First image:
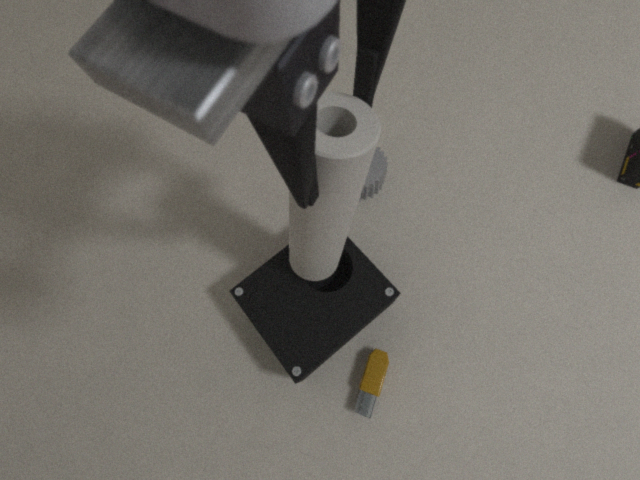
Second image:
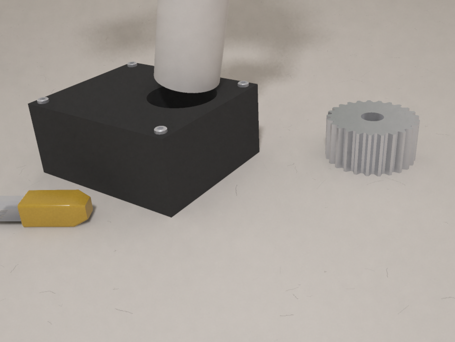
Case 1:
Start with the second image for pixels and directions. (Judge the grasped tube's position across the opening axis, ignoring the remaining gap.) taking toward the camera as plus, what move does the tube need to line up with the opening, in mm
+9.5 mm
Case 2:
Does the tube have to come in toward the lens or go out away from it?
in
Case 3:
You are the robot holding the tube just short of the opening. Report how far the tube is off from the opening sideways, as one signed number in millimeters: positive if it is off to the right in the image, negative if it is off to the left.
+3.4 mm
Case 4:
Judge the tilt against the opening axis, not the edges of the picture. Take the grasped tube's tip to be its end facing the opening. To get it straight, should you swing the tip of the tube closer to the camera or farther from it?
closer
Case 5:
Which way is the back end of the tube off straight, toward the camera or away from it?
Toward the camera, by 7.6°.
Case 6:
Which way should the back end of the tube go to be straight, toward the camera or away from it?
Away from the camera, by 7.6°.
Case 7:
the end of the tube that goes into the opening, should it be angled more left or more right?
right
